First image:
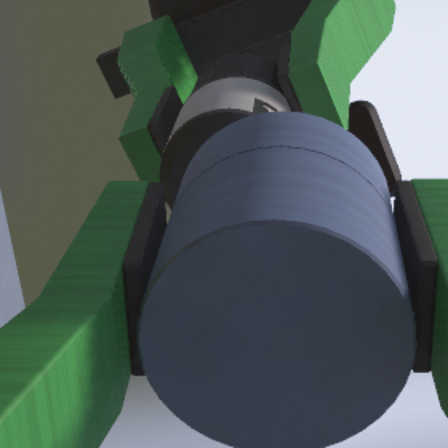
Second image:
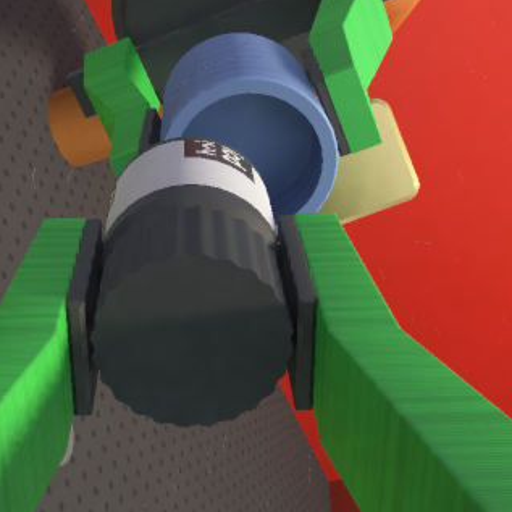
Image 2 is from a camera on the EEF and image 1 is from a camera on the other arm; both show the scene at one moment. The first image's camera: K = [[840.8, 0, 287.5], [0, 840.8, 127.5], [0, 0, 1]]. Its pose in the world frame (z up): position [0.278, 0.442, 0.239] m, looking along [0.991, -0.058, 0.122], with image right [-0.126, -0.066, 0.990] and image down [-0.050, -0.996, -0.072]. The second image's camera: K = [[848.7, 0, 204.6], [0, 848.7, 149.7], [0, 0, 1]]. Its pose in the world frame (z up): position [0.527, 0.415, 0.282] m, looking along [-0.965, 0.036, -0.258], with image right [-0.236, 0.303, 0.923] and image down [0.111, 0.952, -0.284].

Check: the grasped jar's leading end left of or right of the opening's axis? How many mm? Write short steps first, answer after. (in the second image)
Leading end at [189, 204], opening at [248, 164]
Gap along the axis ≈ 15.0 mm
Pushed straight in, it lands at [189, 166]
Its miss has a component of 59.8 px left
Scale that way ≈ 6.17 px/mm
Offset = 59.8 / 6.17 = 9.7 mm
Answer: 9.7 mm left
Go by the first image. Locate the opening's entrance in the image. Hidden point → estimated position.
[284, 208]
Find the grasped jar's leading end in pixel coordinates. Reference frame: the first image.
[229, 184]
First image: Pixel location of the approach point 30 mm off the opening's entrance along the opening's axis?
[289, 128]
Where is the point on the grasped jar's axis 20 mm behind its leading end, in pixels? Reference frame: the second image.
[191, 271]
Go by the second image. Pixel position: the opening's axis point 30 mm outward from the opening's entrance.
[265, 249]
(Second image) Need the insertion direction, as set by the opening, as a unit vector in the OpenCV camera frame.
[-0.02, -0.35, 0.93]
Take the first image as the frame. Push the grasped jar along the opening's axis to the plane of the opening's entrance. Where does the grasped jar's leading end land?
[219, 230]
